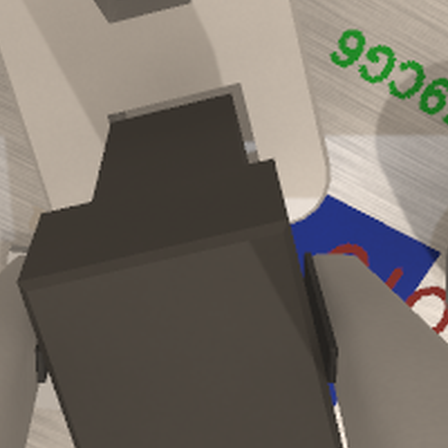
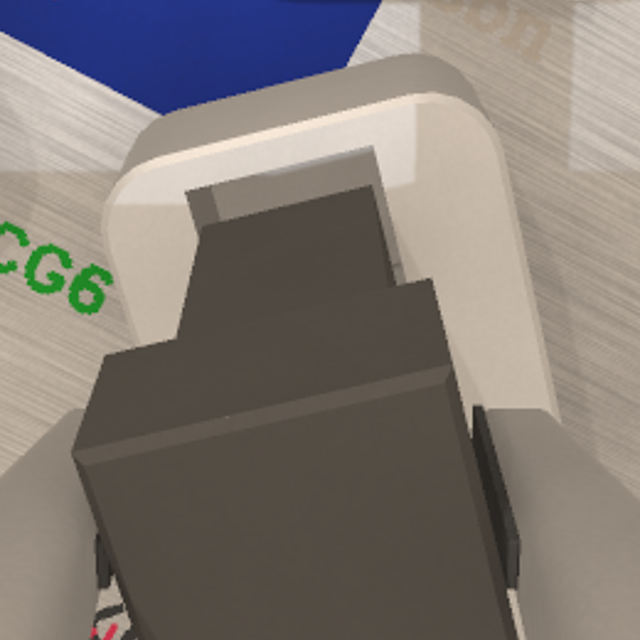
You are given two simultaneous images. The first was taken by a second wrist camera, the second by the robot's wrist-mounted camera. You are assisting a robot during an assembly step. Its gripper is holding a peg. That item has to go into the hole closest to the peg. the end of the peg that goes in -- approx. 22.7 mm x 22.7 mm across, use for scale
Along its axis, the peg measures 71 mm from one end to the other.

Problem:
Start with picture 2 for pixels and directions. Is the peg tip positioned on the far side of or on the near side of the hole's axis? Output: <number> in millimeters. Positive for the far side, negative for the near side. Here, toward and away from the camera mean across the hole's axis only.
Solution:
1.7

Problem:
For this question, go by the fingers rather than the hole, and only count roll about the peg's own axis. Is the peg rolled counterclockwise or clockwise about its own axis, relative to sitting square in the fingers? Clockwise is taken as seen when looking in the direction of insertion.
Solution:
counterclockwise

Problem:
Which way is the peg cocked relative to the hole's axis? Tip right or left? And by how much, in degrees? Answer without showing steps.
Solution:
0.0°

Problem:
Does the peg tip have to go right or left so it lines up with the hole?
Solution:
left

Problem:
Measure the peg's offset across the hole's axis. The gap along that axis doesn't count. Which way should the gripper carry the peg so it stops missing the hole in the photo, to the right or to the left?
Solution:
It should carry it to the left.
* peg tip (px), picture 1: x=186, y=164
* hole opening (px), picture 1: x=190, y=161
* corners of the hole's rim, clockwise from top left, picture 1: x=107, y=115, x=240, y=82, x=270, y=206, x=142, y=236
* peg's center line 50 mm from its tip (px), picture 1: x=186, y=290
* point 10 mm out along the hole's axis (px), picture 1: x=190, y=180
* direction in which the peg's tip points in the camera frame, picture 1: [0.00, -0.35, 0.94]
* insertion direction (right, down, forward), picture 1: [0.00, -0.35, 0.94]
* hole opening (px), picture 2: x=302, y=257
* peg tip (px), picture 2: x=308, y=285
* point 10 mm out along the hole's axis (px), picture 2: x=302, y=282
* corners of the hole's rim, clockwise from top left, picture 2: x=184, y=191, x=373, y=144, x=416, y=321, x=235, y=364
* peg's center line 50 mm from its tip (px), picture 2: x=308, y=462
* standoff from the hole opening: 6.2 mm
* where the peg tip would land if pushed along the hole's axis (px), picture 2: x=308, y=269
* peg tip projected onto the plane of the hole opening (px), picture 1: x=186, y=153

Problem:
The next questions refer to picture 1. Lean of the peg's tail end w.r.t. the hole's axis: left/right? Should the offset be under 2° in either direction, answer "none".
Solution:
none
